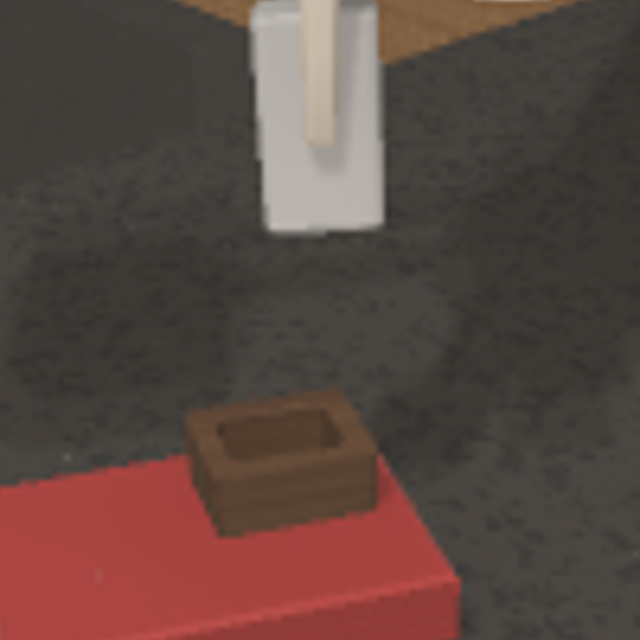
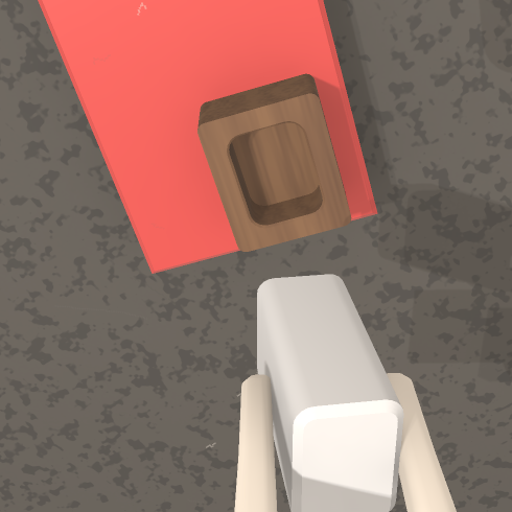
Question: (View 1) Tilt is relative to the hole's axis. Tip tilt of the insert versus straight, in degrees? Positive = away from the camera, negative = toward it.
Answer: -7.0°

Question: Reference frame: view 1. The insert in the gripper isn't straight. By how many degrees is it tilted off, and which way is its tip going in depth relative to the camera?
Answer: 7.0°, tip toward the camera

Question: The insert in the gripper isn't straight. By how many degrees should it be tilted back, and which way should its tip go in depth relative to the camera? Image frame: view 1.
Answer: 7.0°, tip away from the camera

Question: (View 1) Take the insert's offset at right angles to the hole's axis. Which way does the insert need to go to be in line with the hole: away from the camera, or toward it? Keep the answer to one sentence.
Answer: It needs to go toward the camera.

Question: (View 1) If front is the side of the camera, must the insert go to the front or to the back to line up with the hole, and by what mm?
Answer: To the front, 2.1 mm.

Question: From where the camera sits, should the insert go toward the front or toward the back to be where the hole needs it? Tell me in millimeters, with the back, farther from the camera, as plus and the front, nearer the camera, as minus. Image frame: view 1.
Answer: -2.1 mm

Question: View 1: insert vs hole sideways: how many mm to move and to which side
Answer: 8.1 mm, left

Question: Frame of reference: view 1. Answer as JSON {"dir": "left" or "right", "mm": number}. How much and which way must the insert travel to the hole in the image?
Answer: {"dir": "left", "mm": 8.1}

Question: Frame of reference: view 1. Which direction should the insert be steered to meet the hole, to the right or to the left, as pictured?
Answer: It should be steered to the left.

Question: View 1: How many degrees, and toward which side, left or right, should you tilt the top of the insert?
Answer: 2.2 degrees, right

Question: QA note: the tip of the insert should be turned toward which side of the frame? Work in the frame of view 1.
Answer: Left

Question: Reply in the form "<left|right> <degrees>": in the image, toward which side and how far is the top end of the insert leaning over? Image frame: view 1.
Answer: left 2.2
